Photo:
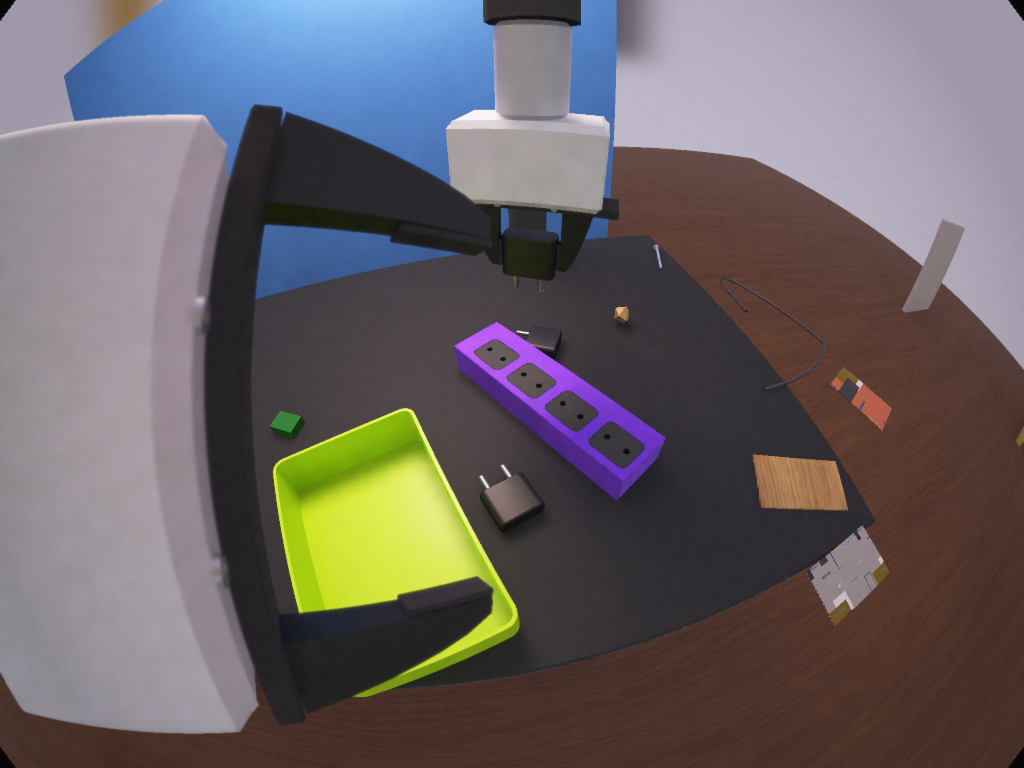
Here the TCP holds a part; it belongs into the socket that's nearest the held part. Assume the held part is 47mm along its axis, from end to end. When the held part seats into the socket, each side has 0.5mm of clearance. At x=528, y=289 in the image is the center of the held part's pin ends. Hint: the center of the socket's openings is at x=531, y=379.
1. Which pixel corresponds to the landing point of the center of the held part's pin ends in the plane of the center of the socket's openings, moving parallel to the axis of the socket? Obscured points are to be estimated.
x=530, y=368
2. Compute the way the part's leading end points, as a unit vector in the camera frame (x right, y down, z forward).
[-0.01, 0.64, 0.77]
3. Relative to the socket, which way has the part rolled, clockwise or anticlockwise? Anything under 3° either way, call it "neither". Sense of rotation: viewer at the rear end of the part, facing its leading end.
Anticlockwise
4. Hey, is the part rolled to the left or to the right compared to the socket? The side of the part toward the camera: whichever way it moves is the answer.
Right
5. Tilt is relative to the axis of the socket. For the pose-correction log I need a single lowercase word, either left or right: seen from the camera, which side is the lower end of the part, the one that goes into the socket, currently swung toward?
left
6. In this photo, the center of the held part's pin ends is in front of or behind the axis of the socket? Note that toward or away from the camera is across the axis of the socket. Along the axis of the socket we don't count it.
Behind
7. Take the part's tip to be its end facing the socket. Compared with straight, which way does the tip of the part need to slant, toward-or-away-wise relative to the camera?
Toward the camera
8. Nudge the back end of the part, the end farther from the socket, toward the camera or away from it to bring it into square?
Away from it
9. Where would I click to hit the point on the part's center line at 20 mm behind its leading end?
x=529, y=267
